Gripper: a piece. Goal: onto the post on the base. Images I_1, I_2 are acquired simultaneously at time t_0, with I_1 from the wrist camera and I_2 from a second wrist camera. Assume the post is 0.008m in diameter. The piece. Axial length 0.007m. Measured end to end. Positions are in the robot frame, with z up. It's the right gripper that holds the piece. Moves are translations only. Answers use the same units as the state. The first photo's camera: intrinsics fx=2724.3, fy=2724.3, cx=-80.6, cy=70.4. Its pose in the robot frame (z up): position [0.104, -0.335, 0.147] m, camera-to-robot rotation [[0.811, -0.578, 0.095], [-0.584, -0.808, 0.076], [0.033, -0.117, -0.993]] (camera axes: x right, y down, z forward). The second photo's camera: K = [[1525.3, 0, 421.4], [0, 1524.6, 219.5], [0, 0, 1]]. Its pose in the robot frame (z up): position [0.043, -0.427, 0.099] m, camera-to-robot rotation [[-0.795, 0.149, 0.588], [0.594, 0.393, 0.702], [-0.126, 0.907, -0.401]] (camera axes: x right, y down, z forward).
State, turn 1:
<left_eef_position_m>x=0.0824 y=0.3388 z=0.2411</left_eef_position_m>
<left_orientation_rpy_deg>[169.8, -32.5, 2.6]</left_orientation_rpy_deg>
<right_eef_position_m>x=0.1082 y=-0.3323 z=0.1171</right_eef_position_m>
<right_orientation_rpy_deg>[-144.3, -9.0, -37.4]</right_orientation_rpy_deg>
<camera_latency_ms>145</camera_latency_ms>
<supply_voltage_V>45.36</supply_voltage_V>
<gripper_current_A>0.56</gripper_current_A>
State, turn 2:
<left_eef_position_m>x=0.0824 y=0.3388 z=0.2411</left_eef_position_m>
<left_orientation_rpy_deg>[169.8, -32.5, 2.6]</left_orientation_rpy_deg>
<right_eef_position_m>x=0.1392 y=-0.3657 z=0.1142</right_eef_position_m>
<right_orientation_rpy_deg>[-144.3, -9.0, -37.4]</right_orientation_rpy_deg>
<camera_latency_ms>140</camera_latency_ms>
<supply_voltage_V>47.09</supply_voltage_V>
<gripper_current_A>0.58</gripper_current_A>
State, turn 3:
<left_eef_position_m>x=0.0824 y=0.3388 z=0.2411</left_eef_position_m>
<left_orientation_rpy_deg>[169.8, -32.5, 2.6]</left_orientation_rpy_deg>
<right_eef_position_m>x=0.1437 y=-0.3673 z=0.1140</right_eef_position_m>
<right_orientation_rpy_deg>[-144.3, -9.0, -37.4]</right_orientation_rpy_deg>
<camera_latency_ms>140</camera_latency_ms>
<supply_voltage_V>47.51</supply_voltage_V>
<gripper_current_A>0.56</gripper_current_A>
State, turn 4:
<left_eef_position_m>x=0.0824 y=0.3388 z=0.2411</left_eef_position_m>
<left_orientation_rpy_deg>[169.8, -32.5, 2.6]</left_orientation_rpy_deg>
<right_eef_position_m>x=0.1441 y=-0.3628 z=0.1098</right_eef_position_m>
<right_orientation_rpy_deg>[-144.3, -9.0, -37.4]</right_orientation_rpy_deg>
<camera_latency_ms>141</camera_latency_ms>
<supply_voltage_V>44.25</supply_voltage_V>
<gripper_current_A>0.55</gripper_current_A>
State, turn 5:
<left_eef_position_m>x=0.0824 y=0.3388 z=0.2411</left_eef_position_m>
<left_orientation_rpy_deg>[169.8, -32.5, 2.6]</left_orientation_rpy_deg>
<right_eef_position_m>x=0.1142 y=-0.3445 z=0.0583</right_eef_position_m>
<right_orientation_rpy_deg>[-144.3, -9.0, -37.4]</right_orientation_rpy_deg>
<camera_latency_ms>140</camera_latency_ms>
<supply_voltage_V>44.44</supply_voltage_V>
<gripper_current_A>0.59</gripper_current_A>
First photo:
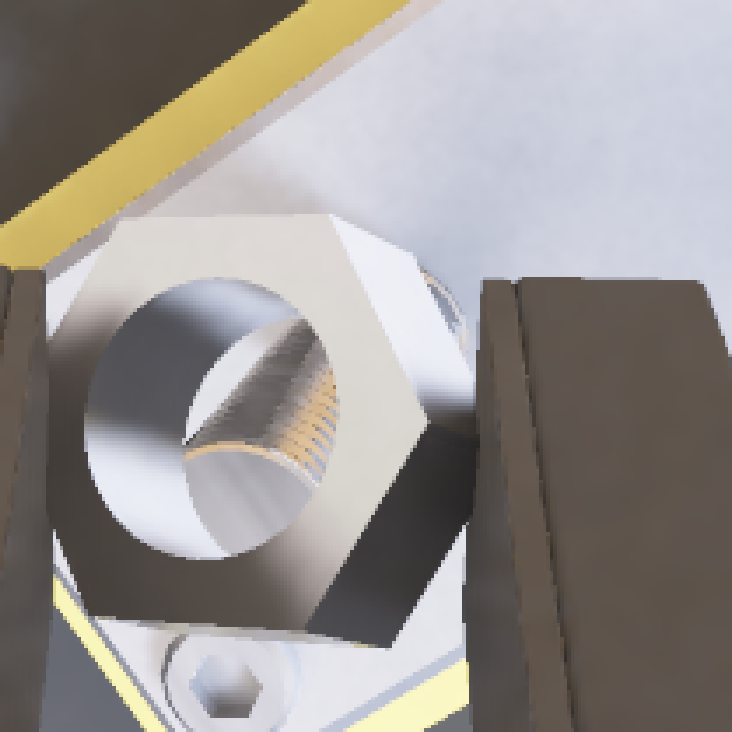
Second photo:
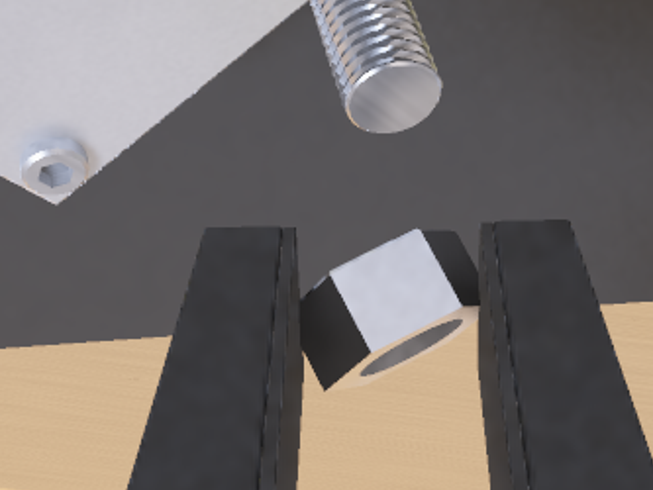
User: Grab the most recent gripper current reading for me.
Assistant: 0.59 A
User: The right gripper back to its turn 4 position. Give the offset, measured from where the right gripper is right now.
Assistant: x=0.0299 y=-0.0183 z=0.0515
